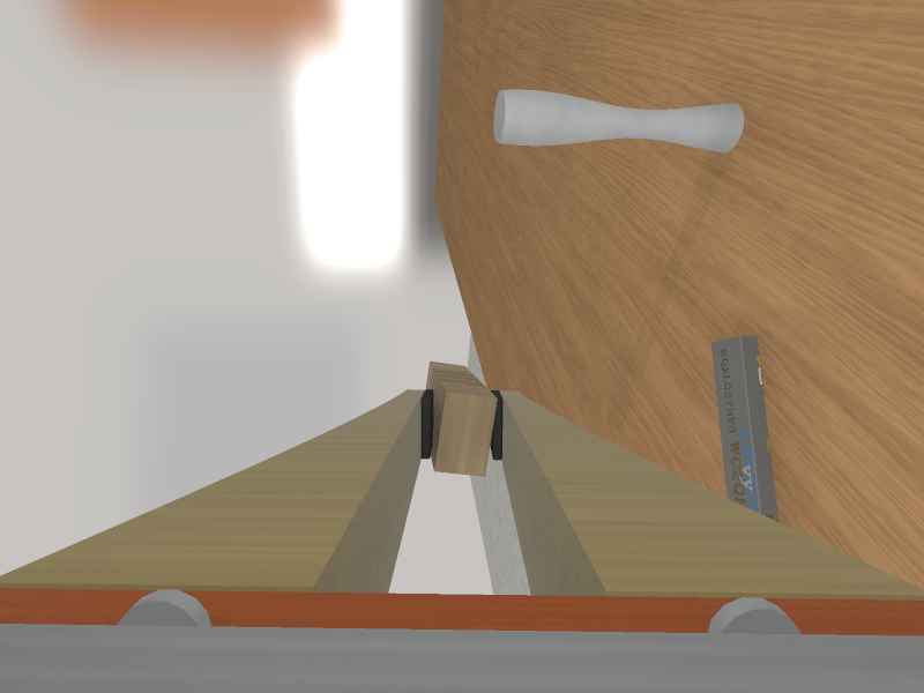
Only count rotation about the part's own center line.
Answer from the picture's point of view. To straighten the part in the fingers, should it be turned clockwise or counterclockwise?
Counterclockwise
